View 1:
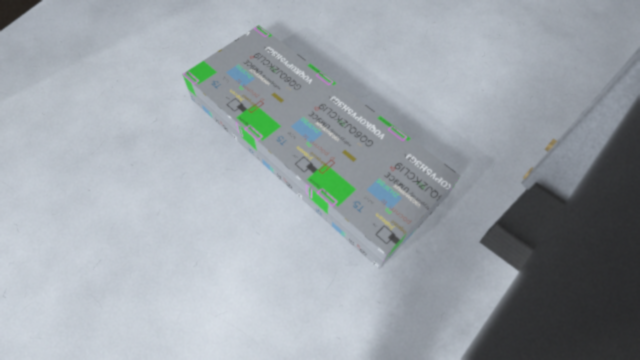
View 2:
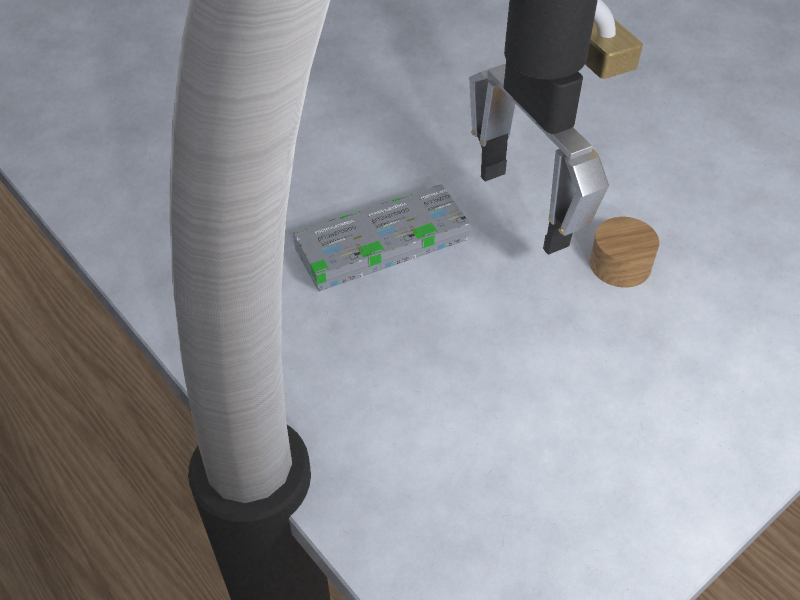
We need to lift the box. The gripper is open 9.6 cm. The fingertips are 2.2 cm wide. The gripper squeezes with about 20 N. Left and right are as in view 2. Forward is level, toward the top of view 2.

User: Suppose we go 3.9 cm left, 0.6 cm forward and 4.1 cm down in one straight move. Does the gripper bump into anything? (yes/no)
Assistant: yes
